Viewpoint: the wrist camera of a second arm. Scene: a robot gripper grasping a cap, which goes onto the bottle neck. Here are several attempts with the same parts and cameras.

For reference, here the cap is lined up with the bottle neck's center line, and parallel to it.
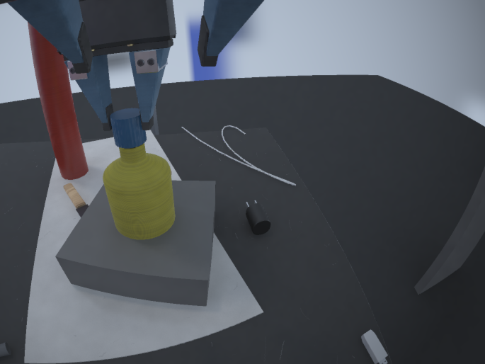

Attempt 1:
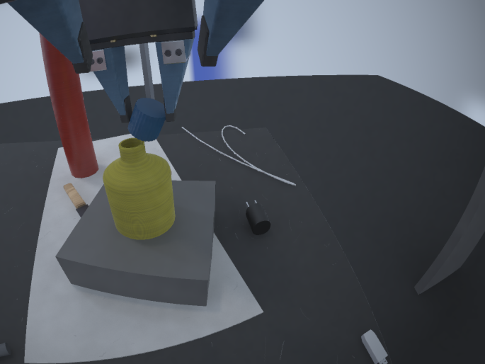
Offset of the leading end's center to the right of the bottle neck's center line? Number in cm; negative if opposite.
1.3
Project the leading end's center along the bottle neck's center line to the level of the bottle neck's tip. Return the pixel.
[144, 139]
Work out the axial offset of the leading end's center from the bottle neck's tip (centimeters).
0.9 cm

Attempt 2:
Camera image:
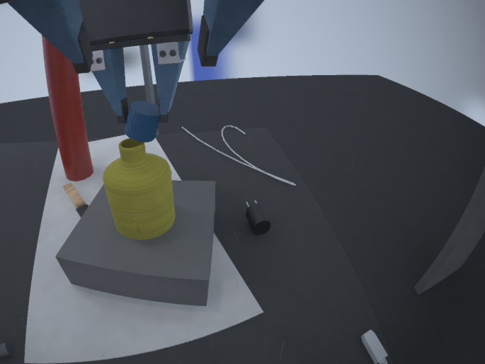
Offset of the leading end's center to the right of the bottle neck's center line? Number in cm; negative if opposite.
0.9
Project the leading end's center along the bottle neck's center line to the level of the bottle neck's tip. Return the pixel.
[140, 139]
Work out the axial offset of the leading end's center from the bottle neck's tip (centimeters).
0.6 cm

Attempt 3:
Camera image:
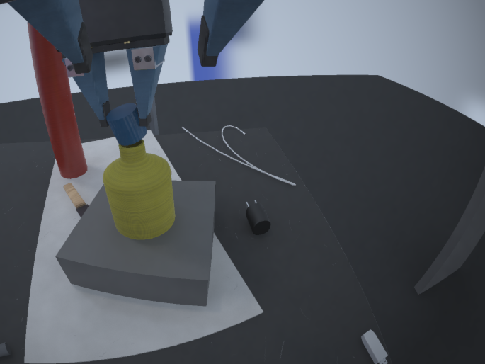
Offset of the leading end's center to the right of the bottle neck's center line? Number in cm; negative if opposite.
0.2
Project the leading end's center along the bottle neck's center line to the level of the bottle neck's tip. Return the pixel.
[133, 140]
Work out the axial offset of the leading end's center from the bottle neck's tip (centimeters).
0.5 cm

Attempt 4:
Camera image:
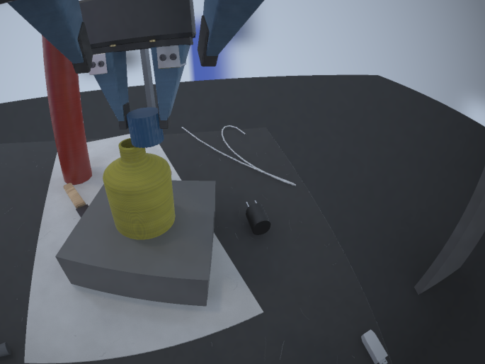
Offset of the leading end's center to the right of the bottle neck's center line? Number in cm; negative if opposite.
1.6
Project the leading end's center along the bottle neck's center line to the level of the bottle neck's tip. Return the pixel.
[147, 142]
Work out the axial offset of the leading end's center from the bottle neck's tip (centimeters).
0.2 cm
